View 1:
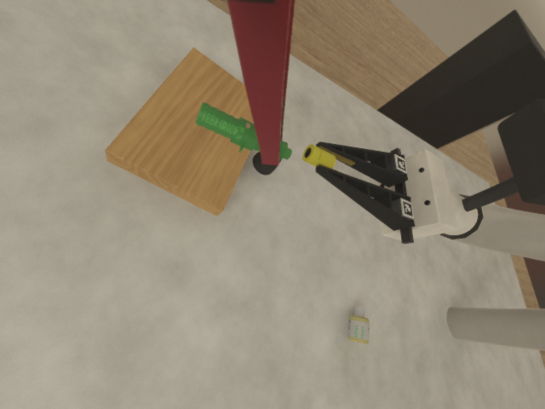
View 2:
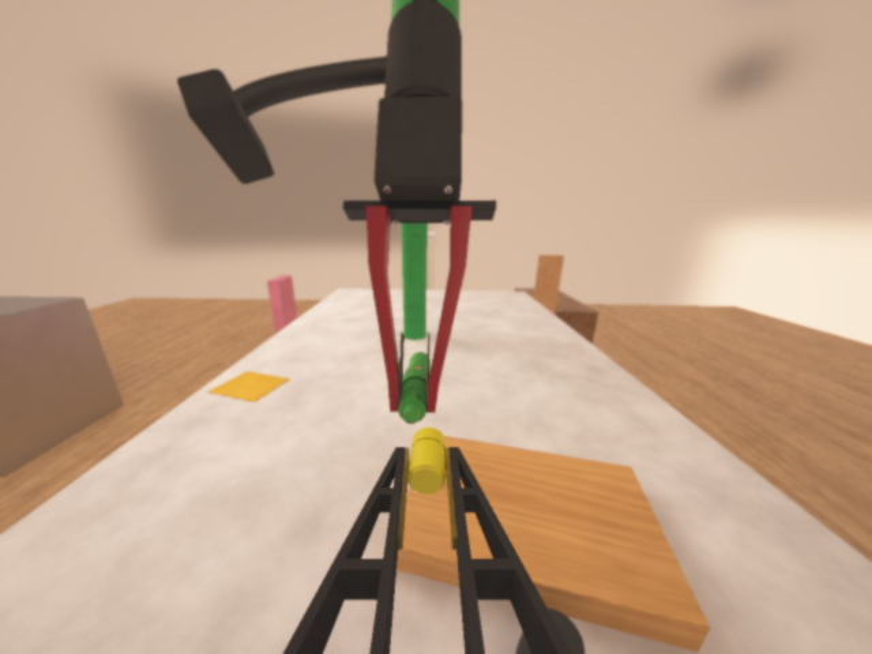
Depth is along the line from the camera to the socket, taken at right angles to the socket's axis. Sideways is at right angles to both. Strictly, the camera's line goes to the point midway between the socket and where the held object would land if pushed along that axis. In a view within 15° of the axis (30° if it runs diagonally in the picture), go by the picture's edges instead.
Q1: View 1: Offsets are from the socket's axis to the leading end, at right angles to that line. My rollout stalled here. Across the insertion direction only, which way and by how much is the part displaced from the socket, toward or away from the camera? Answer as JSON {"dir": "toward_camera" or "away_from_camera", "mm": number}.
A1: {"dir": "toward_camera", "mm": 6.5}
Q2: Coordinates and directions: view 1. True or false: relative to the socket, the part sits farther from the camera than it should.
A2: False
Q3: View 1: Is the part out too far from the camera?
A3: No
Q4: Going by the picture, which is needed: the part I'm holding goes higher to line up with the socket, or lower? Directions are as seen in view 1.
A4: higher
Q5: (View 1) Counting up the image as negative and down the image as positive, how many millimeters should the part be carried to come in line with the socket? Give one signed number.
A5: -7.3 mm
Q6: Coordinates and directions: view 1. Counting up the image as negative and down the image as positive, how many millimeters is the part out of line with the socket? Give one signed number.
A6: +7.3 mm
